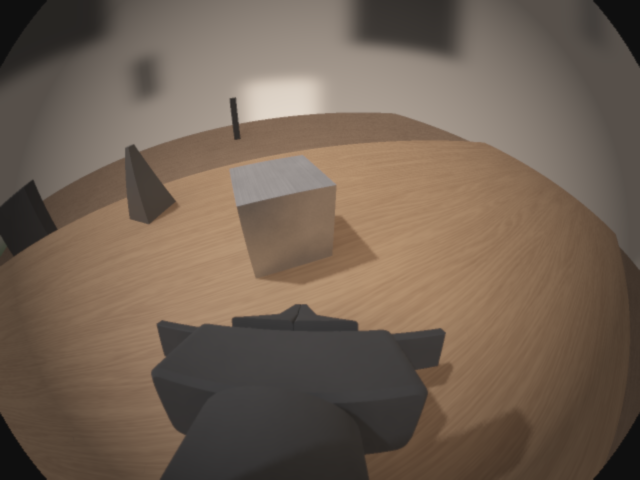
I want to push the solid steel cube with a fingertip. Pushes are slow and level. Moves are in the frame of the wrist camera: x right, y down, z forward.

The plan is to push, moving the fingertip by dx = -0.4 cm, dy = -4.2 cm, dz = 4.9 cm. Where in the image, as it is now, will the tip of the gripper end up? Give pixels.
(301, 243)

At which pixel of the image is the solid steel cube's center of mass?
(279, 211)

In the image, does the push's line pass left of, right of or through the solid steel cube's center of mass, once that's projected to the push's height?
Right of it

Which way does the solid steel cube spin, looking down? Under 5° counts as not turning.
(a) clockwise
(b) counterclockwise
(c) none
b
